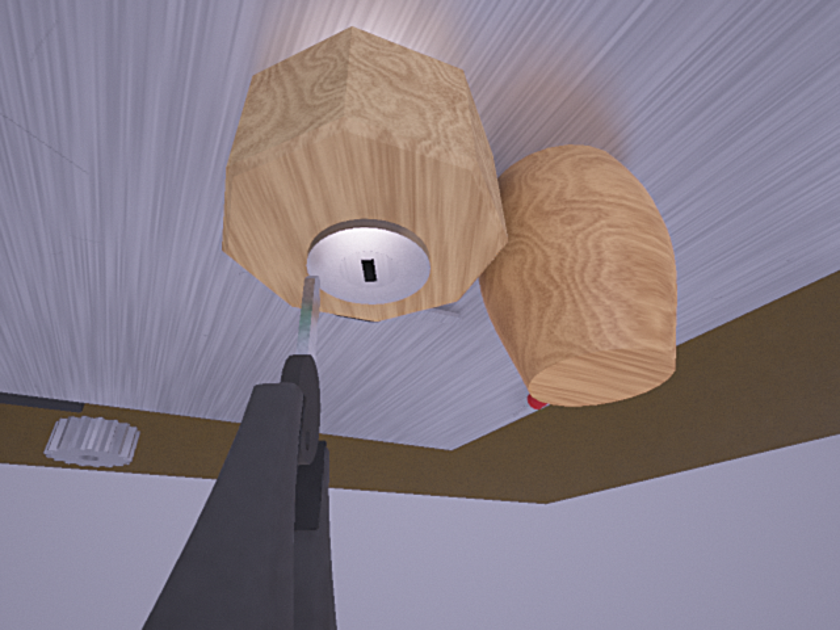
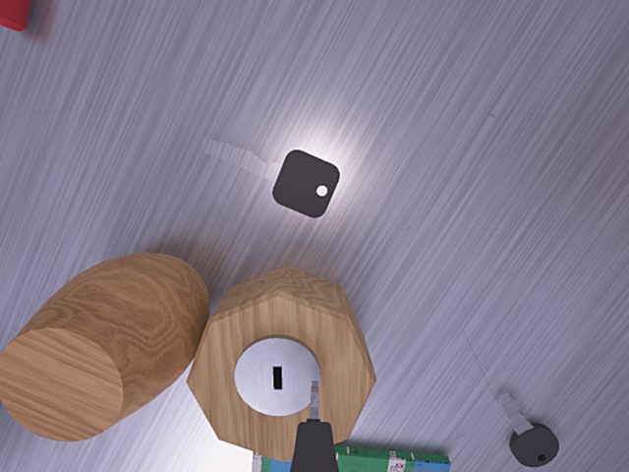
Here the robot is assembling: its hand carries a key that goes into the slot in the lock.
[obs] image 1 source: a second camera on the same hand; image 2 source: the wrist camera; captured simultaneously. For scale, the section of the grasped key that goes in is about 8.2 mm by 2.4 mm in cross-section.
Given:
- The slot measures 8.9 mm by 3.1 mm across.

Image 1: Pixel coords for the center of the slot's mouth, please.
(369, 270)
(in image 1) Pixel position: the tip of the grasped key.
(314, 278)
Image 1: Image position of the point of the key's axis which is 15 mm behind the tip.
(308, 334)
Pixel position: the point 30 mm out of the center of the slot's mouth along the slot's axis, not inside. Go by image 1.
(365, 388)
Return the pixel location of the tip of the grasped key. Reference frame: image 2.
(315, 384)
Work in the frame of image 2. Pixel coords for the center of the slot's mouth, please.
(277, 378)
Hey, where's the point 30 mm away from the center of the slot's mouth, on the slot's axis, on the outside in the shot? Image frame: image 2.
(264, 450)
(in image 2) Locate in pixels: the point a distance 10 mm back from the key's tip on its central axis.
(314, 405)
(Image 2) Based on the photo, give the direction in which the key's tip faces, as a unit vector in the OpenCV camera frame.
[0.02, -0.21, 0.98]
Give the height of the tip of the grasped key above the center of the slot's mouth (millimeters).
2.4
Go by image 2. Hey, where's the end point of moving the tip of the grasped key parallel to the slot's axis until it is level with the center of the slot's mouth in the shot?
(315, 379)
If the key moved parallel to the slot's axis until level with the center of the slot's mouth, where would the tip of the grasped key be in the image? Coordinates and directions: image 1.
(315, 270)
